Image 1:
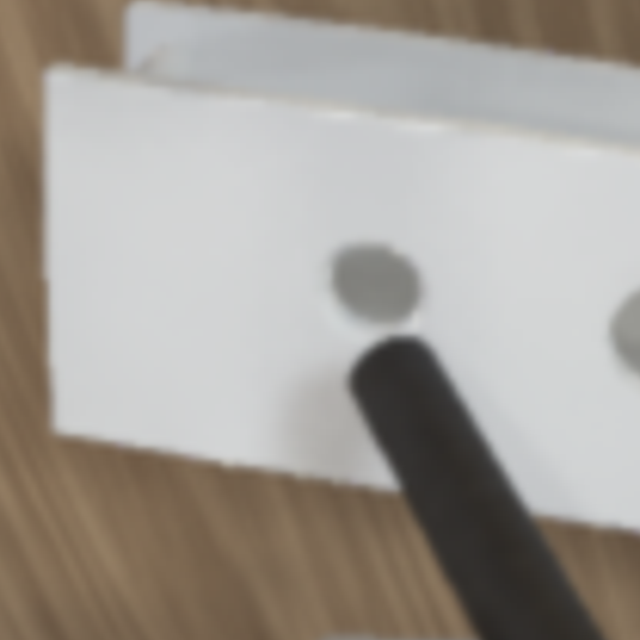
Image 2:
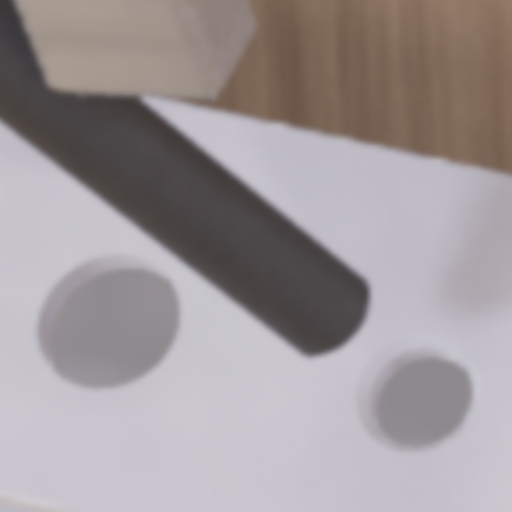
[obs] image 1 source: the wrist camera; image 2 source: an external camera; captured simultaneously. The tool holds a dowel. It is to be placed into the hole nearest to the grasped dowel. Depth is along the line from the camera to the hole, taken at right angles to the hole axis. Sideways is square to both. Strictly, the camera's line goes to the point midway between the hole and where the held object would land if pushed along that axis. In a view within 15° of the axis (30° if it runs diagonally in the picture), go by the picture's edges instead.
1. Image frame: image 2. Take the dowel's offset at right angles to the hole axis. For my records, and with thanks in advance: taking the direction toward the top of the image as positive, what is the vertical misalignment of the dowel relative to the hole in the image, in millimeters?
+2.1 mm
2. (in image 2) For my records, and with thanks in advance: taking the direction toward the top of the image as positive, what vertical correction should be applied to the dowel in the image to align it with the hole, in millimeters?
-2.1 mm
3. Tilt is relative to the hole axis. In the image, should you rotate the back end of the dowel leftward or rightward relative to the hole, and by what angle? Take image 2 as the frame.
Rightward, 28°
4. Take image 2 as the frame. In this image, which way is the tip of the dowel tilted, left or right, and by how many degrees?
Right, 28 degrees
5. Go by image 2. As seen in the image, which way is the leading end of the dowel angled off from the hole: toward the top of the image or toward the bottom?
bottom
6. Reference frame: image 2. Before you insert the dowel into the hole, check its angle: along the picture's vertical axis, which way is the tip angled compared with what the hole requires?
Down
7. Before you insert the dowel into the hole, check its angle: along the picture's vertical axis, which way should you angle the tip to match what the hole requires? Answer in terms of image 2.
Up
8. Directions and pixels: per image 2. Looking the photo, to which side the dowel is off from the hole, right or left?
Left
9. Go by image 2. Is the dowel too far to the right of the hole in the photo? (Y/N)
N
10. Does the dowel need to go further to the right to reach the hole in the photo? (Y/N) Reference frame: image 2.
Y
